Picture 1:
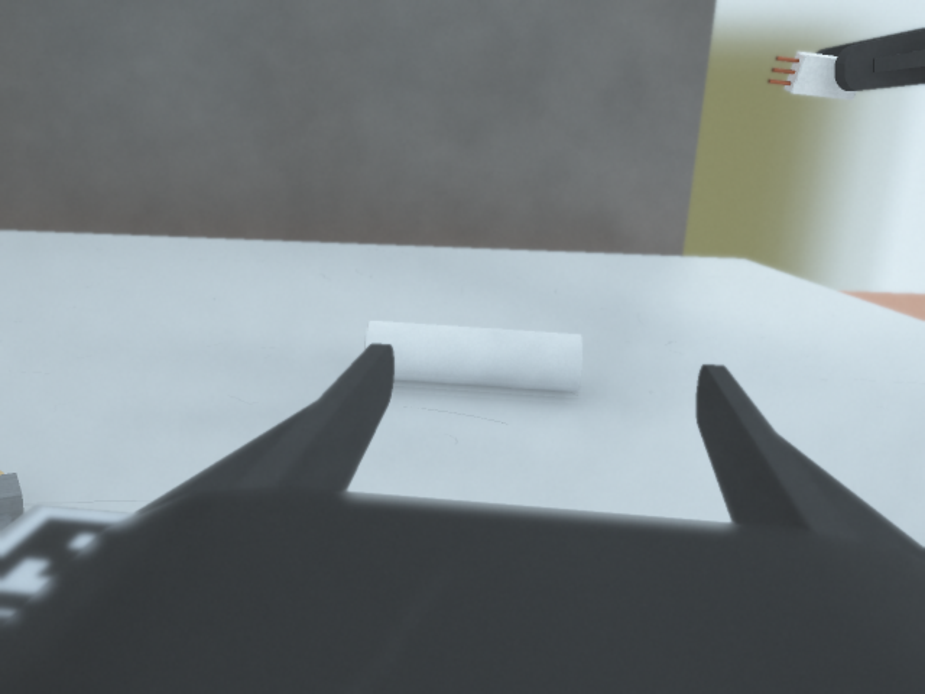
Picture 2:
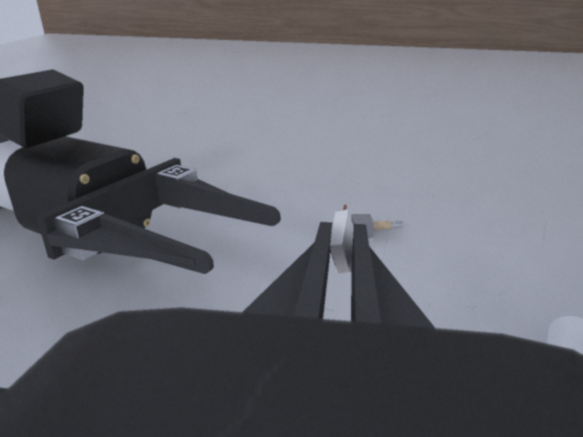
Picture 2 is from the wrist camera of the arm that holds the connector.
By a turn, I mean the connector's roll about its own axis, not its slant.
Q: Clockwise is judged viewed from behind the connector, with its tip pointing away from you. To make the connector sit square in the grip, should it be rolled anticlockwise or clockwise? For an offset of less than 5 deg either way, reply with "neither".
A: Clockwise

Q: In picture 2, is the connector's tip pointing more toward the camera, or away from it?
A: Away

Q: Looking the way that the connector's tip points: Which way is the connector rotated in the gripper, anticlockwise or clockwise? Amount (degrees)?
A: 17.7 deg anticlockwise

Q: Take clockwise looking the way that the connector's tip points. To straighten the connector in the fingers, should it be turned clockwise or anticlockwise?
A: Clockwise

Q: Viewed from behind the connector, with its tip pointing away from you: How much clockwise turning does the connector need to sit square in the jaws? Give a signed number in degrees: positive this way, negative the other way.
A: +17.7
